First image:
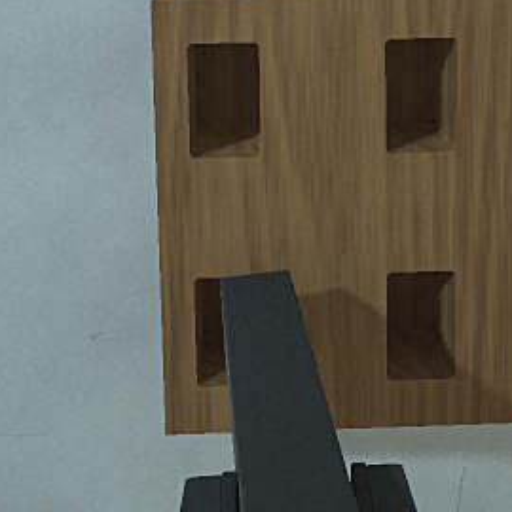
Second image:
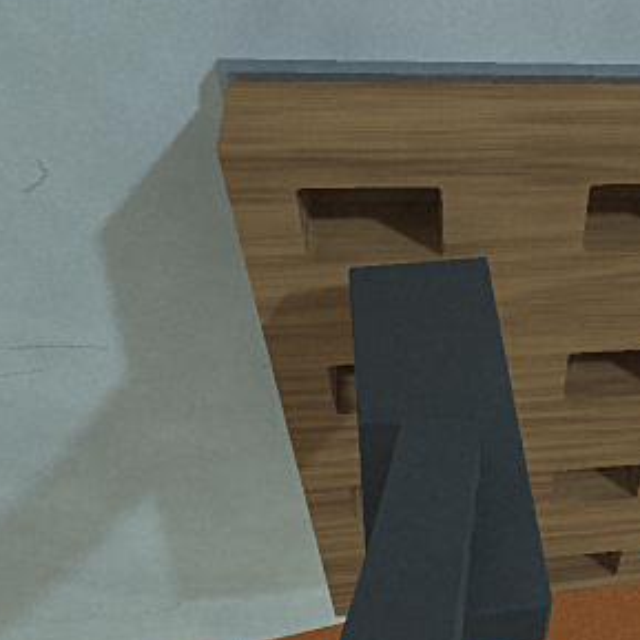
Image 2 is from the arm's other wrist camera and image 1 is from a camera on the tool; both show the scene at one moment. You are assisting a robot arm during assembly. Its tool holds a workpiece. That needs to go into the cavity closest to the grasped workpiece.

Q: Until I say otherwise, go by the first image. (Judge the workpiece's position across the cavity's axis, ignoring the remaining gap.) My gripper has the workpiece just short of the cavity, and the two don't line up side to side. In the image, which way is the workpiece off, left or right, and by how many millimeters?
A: Right, 5.5 mm
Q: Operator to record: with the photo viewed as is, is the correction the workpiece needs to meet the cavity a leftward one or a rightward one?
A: Leftward
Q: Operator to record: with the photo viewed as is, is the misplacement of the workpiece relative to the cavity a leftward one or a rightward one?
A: Rightward
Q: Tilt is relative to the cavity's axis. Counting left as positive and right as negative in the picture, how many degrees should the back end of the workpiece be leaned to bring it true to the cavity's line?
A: 6°
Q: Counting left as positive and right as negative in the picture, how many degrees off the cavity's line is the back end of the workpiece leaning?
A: -6°
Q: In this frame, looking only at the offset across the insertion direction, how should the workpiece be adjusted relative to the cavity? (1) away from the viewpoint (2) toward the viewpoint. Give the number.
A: 1
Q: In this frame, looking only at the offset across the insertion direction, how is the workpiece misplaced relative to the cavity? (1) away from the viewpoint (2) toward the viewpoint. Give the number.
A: 2
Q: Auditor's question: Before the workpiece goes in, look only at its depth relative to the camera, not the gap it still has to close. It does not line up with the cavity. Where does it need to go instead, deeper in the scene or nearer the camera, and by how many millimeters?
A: Deeper in the scene, 7.4 mm
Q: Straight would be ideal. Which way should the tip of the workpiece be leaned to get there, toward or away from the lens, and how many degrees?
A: Toward the lens, 2°
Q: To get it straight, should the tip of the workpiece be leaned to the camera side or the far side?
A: Lean it 2° to the camera side.
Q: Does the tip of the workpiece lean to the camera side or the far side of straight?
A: It leans to the far side, by 2°.
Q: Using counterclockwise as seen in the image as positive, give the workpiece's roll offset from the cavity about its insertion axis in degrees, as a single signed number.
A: 2
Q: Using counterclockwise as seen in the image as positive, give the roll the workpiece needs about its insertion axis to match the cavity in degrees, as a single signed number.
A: -2
